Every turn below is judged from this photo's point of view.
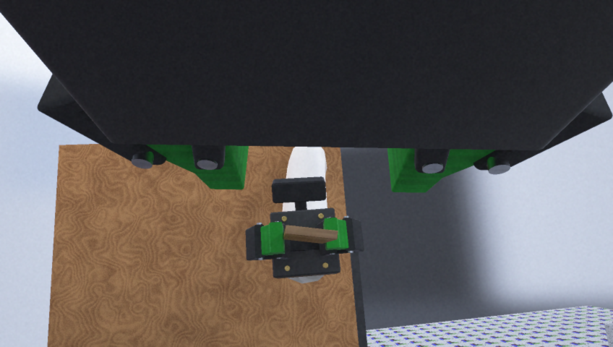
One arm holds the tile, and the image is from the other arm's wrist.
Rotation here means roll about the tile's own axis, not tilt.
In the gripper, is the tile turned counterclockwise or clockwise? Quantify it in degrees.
Clockwise, 10 degrees
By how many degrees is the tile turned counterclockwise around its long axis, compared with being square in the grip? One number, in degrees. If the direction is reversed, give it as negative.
-10
